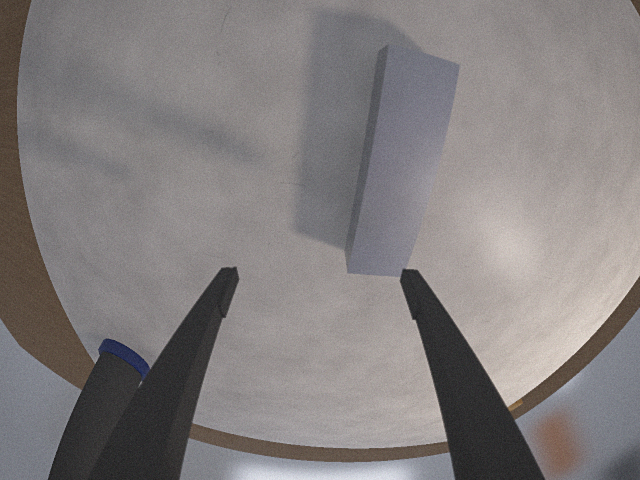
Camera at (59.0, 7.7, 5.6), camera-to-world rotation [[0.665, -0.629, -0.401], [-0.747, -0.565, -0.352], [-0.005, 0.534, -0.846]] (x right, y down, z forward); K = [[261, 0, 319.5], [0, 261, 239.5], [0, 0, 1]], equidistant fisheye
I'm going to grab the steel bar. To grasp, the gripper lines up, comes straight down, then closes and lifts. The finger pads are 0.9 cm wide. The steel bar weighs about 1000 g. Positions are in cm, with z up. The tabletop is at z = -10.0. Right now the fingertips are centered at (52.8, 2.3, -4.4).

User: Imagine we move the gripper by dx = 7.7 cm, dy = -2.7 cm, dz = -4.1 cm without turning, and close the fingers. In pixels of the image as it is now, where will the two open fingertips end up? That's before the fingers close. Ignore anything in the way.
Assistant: (373, 172) and (493, 183)

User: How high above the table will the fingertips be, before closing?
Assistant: 1.5 cm

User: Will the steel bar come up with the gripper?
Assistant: No

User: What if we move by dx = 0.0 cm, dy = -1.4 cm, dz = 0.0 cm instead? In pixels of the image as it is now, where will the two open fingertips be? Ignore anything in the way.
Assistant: (259, 286) and (415, 286)
